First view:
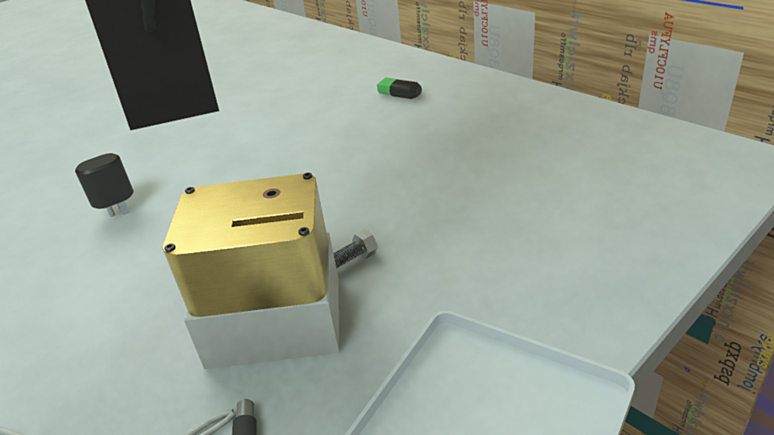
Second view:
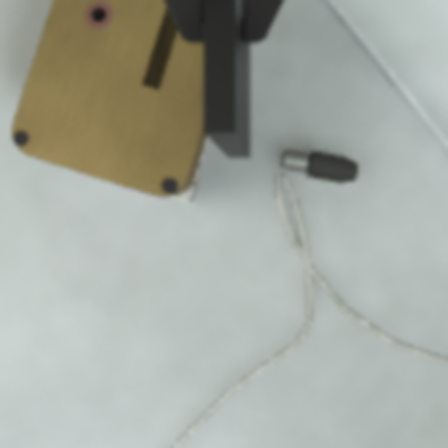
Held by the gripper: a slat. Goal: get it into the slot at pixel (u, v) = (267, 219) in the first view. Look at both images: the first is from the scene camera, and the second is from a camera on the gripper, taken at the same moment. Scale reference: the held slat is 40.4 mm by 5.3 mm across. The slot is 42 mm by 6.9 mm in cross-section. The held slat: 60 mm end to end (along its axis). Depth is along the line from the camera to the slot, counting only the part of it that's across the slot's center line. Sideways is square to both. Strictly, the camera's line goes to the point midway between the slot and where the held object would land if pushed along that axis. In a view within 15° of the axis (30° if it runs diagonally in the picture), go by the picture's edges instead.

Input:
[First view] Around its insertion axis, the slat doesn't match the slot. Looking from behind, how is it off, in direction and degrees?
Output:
Counter-clockwise by 16.3°
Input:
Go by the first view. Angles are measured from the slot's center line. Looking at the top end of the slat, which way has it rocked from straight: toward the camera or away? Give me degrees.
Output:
Away from the camera, 4.0°
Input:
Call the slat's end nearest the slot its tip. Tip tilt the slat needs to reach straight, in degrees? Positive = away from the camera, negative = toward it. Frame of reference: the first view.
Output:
+4.0°
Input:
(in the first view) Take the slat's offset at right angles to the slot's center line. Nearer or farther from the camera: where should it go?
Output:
farther
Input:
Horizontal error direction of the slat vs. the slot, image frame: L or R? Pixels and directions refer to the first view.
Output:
L
